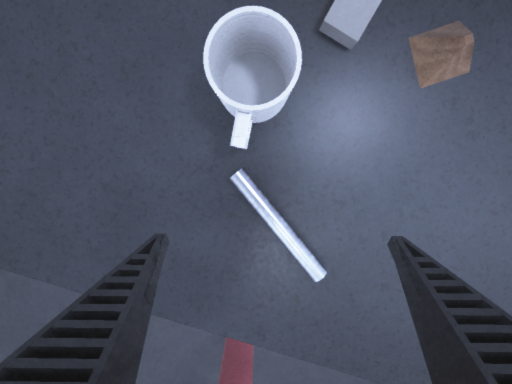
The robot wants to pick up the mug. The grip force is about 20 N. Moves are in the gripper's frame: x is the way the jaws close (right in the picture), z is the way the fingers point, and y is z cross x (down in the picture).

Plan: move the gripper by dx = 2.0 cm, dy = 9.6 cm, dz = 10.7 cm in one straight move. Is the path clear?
Yes.
